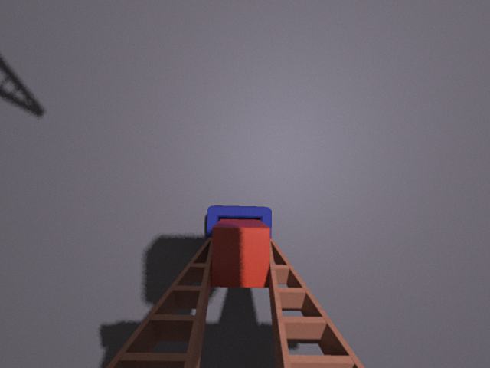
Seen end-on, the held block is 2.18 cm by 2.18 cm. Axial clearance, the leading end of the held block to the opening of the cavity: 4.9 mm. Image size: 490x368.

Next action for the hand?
It's lined up and straight, so guide it straight in.
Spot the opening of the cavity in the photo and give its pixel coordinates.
(239, 239)
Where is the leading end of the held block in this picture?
(240, 239)
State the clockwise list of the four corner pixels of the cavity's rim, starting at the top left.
(218, 217), (260, 217), (260, 261), (216, 261)
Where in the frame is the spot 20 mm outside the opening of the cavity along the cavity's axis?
(239, 246)
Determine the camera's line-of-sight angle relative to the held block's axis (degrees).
9°
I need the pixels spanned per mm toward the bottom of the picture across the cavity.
1.7
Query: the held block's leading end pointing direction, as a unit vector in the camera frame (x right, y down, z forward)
[-0.03, 0.09, 1.00]
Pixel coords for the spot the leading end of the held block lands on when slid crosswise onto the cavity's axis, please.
(239, 240)
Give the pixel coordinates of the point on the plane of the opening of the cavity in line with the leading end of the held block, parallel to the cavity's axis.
(240, 237)
